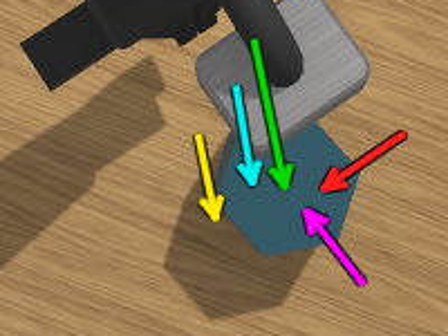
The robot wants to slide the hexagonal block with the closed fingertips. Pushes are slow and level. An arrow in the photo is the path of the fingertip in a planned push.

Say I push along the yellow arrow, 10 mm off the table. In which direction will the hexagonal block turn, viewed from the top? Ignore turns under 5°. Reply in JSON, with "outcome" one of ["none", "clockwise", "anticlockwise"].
{"outcome": "anticlockwise"}
